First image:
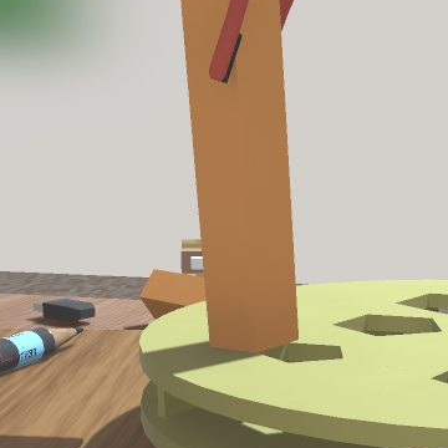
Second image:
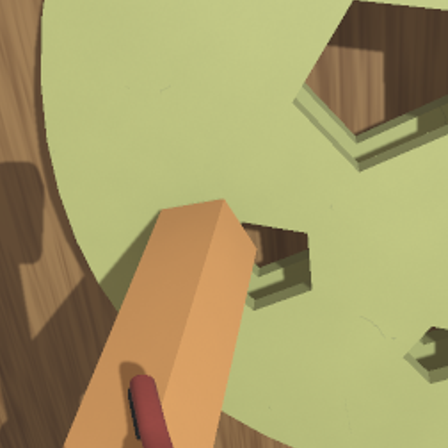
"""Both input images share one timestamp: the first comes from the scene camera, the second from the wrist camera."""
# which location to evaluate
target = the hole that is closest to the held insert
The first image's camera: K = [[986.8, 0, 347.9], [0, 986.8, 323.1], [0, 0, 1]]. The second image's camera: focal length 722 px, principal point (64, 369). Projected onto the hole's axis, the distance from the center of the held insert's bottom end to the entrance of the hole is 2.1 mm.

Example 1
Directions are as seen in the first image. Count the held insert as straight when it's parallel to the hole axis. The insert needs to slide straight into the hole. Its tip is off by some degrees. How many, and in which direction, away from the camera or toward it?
5.0 degrees, away from the camera.

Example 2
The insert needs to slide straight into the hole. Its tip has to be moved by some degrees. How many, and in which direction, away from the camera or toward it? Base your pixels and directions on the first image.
5.0 degrees, toward the camera.
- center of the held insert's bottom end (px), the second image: (202, 242)
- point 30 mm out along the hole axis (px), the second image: (257, 320)
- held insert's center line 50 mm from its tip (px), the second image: (168, 350)
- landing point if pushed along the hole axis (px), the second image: (203, 238)
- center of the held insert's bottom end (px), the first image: (254, 338)
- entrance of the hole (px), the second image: (264, 266)
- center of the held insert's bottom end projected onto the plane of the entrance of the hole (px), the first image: (254, 345)

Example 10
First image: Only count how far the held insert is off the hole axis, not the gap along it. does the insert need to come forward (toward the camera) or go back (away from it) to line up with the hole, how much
forward, 11 mm

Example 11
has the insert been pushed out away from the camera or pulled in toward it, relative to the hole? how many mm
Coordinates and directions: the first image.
pushed out away from the camera, 11 mm

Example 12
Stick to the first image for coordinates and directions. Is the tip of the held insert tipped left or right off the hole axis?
right
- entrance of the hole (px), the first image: (303, 352)

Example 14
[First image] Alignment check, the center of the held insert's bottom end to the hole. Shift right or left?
right

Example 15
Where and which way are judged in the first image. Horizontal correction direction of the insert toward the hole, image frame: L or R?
R
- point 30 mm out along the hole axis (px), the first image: (303, 262)

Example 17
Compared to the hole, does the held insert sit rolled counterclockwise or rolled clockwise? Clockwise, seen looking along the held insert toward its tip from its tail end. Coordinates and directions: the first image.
counterclockwise

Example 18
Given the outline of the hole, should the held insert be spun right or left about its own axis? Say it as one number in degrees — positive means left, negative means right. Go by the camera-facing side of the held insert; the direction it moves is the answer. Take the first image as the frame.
22.3
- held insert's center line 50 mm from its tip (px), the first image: (243, 193)

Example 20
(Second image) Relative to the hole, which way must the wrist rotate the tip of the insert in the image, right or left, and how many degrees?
Left, 1.7 degrees

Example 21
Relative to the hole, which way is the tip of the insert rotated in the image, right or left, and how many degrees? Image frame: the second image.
Right, 1.7 degrees
